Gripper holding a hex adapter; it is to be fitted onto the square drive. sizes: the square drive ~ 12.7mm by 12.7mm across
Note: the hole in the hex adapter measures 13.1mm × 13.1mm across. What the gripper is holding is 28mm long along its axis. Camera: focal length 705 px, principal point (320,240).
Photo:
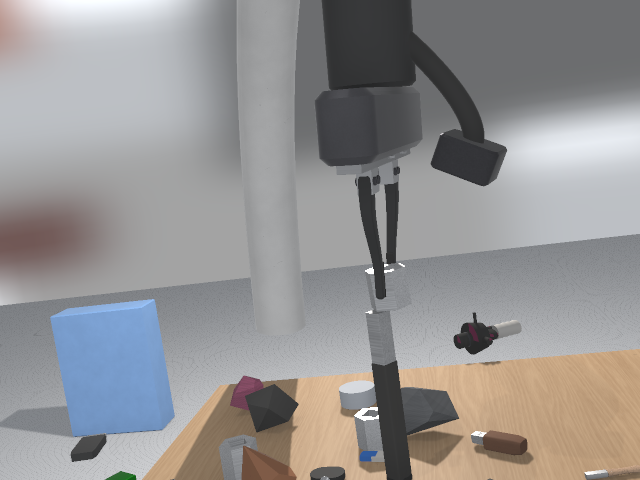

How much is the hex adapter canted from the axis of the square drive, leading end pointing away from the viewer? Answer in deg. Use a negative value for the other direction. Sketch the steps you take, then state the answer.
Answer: If it were straight, the hex adapter would be seen about 77° from end-on
It's seen about 75° from end-on
Its back end leans 77 - 75 = 2° toward the viewer, so its leading end points away from the viewer
So: 2
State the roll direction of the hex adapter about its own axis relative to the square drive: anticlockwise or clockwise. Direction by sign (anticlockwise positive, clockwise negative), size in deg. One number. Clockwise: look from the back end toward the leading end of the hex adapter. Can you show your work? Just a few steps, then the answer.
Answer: Across its leading end, its midline runs from (372,307) to (410,303)
Matched to the square drive, that would run from (377,304) to (406,306)
So it's rolled about 29° anticlockwise
So: 29
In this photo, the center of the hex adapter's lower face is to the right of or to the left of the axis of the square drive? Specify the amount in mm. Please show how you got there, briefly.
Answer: Leading end at (391,305), square drive at (377,311)
Gap along the axis ≈ 1.4 mm
Pushed straight on, it lands at (391,307)
Its miss has a component of 14.6 px to the right
Scale that way ≈ 1.41 px/mm
Offset = 14.6 / 1.41 = 10.4 mm
So: Right, 10.4 mm
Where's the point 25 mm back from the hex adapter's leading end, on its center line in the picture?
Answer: (385,271)
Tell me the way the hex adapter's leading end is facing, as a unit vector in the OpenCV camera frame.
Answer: [0.19, 0.97, 0.15]
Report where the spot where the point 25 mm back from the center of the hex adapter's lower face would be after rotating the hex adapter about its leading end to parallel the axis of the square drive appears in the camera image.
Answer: (387,271)
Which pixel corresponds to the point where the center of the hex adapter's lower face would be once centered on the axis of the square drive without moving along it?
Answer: (377,309)
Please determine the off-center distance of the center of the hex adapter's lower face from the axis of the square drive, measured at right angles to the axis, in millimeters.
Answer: 11.9 mm
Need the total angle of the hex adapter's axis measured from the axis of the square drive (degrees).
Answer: 3°
